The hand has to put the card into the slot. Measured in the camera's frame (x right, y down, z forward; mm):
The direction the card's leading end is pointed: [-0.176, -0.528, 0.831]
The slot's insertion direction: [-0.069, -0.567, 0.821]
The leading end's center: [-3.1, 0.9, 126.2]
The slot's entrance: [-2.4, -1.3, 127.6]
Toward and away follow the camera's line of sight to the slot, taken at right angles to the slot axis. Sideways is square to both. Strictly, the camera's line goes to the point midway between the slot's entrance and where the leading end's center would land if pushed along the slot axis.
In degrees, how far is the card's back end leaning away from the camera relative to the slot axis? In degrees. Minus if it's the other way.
-1.8
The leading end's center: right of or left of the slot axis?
left
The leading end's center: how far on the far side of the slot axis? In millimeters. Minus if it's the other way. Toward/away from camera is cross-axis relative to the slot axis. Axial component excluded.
1.0
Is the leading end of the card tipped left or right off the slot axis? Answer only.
left
